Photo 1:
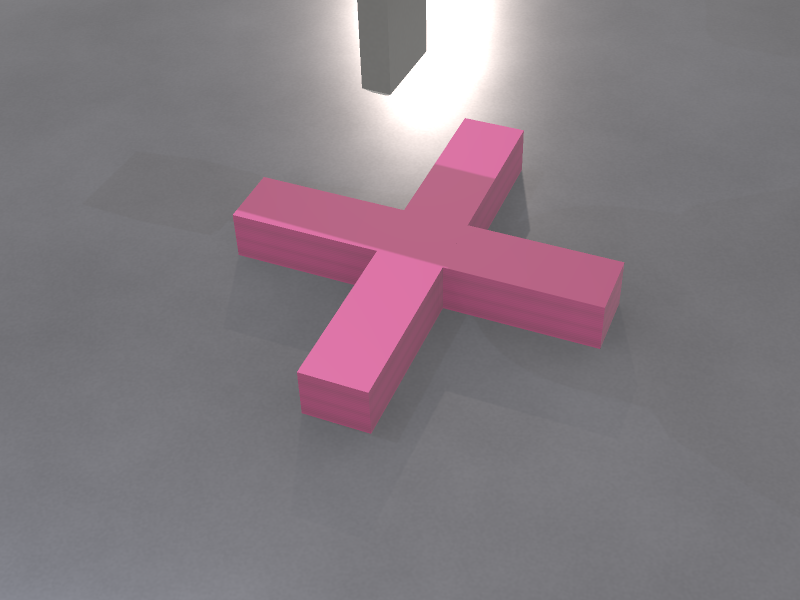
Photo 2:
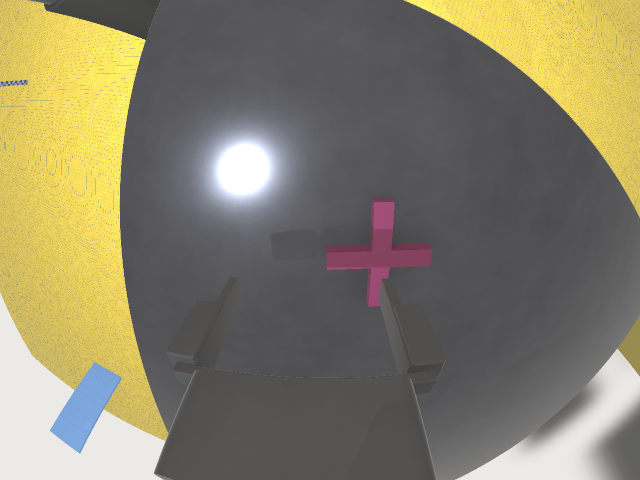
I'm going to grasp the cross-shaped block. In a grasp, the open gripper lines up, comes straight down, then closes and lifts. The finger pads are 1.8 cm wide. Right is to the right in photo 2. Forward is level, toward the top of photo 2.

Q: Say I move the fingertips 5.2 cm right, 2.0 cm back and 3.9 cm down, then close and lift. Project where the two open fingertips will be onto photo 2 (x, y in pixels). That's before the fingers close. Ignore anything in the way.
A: [317, 282] and [425, 280]

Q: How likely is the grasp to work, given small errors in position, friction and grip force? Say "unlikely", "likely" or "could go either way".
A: unlikely

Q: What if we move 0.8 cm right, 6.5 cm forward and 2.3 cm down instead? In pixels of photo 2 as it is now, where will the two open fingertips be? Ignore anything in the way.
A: [250, 185] and [393, 185]

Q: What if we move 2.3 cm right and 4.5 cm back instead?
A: [280, 335] and [401, 333]

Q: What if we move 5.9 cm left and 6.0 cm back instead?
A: [191, 338] and [296, 348]

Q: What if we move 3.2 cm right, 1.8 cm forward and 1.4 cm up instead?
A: [281, 277] and [436, 275]

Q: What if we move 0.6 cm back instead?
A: [242, 293] and [378, 294]

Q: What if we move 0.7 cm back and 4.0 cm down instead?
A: [255, 265] and [369, 266]

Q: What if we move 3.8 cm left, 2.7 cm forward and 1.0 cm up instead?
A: [177, 257] and [322, 260]
